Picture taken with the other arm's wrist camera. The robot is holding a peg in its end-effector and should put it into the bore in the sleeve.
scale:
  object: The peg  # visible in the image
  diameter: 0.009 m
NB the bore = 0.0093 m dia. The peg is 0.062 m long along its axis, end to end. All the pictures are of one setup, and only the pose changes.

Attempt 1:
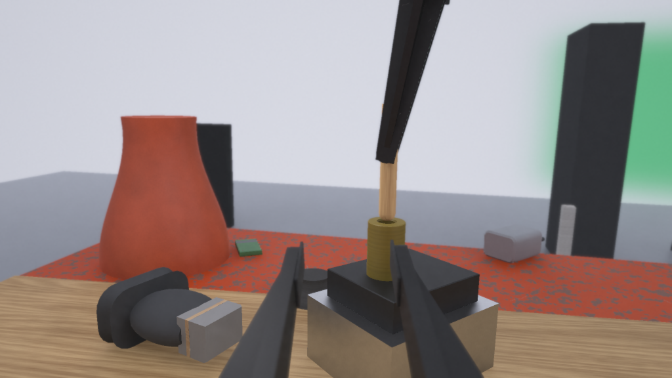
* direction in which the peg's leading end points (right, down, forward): [-0.01, 0.98, 0.19]

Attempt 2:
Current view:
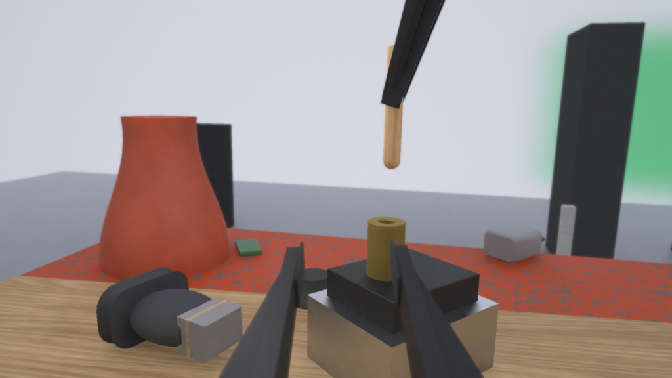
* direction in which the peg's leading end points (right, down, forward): [-0.04, 1.00, 0.07]

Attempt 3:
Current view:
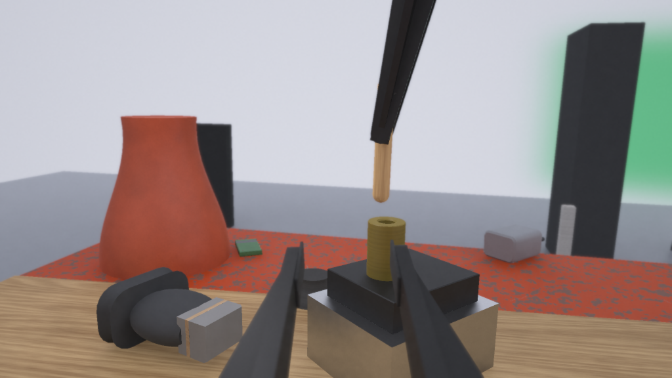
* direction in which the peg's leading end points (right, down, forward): [-0.03, 0.98, 0.20]

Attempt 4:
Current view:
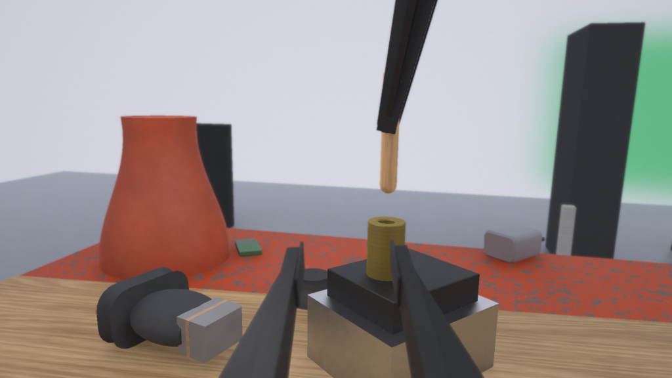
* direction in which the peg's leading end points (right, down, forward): [-0.01, 0.98, 0.19]

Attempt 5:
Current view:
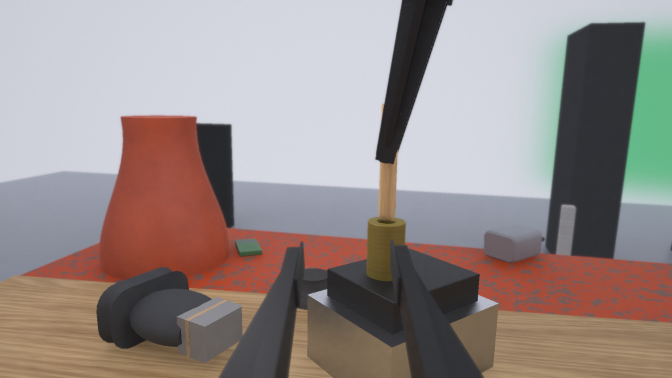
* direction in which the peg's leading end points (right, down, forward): [-0.01, 0.98, 0.19]

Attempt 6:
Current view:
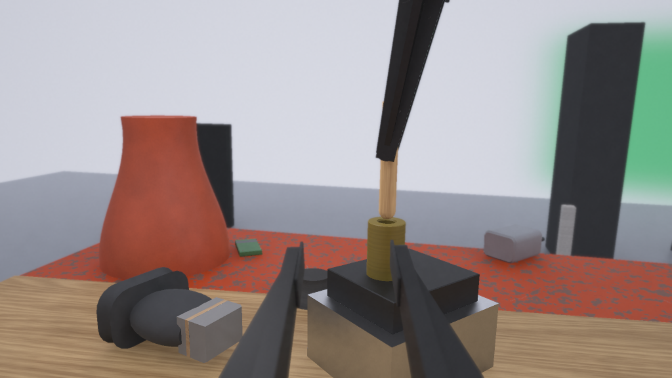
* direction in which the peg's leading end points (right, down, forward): [-0.01, 0.98, 0.19]

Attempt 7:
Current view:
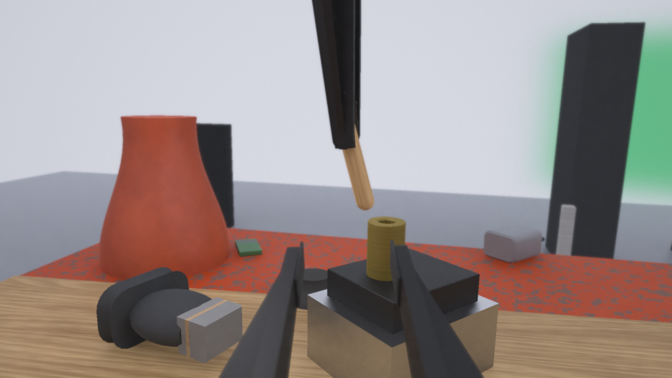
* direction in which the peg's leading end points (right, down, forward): [0.26, 0.95, 0.17]
